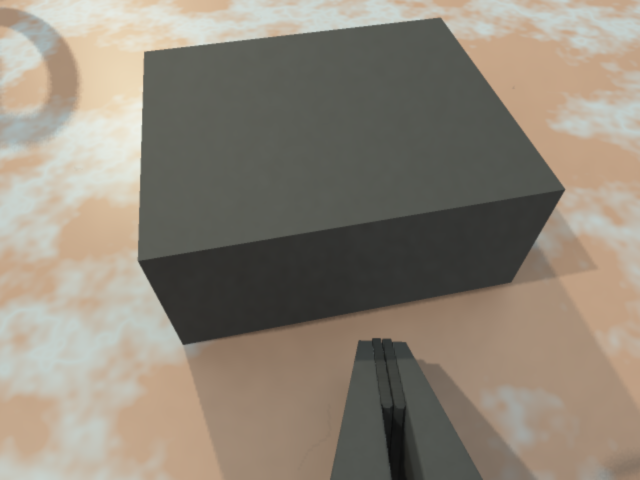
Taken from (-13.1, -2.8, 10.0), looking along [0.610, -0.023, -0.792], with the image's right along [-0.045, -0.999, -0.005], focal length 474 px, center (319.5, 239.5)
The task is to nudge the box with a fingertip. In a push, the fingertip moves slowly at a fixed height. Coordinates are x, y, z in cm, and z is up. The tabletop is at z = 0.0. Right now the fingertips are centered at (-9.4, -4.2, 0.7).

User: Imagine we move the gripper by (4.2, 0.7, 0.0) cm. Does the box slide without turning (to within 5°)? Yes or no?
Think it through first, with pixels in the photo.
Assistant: The push goes from (379, 372) to (331, 215).
In the photo, it goes mostly up.
The center of mass is at (324, 165). Projected to the push's height, it's at (324, 192).
The push's line passes through the center of mass.
Pushing up, through the center of mass, slides it with almost no turn.
Answer: Yes
